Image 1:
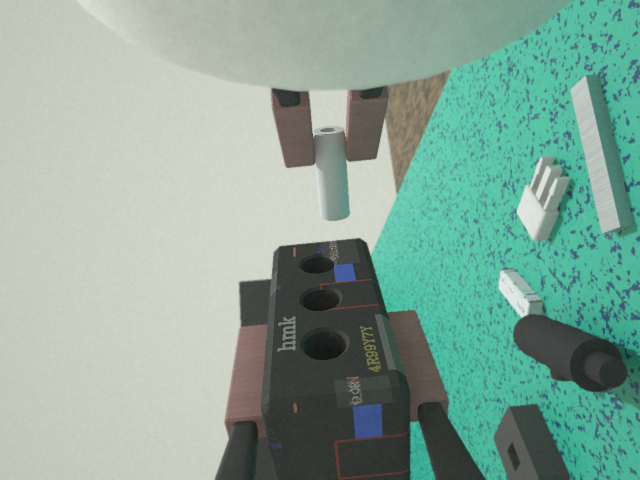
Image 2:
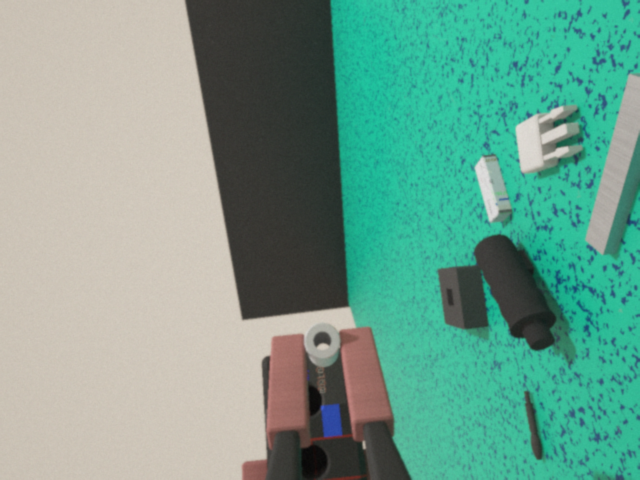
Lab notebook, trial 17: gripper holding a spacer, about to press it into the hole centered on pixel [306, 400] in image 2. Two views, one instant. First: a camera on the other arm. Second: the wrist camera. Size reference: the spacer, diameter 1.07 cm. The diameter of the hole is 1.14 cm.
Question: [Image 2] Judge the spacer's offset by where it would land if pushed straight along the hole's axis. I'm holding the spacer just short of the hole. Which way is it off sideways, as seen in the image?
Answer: Right.

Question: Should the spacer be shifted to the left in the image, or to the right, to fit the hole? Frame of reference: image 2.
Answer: It should be shifted to the left.

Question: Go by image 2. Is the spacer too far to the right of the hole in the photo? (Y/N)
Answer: Y

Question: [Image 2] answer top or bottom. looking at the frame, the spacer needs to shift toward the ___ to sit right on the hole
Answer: bottom

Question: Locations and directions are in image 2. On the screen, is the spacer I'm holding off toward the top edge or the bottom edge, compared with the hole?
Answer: top

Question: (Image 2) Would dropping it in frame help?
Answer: Yes
